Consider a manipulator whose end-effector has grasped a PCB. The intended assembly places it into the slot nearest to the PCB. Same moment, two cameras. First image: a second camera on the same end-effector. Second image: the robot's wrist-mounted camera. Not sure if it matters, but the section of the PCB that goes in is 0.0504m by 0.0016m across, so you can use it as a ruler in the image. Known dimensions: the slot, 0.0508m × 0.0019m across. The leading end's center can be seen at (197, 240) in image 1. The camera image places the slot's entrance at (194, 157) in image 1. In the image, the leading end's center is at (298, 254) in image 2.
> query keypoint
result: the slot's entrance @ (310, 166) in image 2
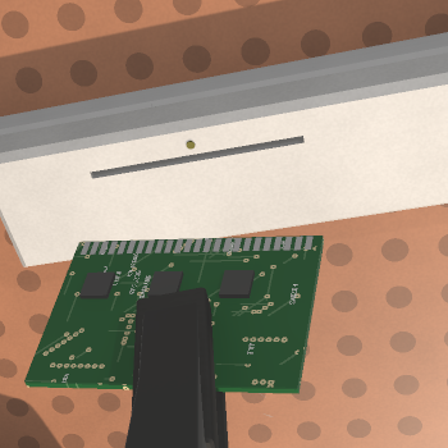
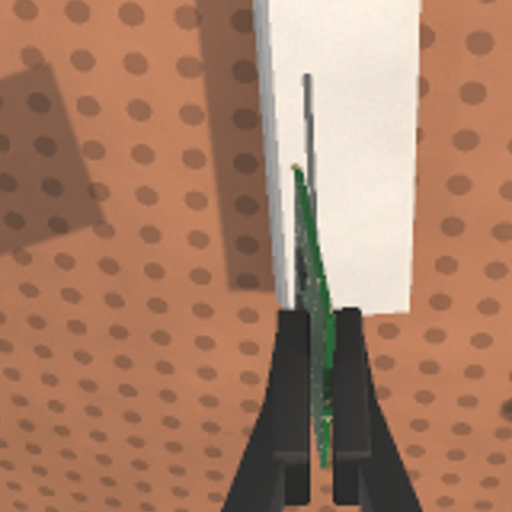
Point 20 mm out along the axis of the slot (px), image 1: (187, 210)
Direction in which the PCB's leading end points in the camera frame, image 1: [0.22, -0.71, 0.67]
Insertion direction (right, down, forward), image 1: [0.09, -0.63, 0.77]
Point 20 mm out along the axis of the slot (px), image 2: (316, 217)
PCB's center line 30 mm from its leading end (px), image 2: (321, 374)
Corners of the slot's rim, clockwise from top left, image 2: (302, 75), (311, 75), (318, 246), (310, 246)
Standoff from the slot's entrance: 37.6 mm
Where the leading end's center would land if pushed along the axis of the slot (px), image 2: (289, 151)
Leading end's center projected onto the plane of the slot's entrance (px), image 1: (209, 136)
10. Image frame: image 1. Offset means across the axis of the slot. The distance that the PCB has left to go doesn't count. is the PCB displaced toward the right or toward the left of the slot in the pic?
toward the right
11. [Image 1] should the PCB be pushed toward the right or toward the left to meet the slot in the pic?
toward the left
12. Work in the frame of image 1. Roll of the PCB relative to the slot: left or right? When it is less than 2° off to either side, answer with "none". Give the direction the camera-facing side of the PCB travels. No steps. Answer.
none
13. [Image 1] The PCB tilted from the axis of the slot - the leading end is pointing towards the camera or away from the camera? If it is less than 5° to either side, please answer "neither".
Towards
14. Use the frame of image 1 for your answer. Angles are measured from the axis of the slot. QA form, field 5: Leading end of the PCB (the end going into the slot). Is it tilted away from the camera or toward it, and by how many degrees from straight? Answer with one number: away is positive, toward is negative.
-8°
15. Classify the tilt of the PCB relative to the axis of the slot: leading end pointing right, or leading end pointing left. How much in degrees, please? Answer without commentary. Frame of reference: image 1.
Right, 7°
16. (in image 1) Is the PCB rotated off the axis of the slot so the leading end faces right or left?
Right
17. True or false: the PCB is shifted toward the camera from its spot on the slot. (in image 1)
True
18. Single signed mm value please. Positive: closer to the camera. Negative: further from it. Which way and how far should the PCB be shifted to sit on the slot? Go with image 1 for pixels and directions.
-6.2
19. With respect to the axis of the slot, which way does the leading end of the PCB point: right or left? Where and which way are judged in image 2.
Left
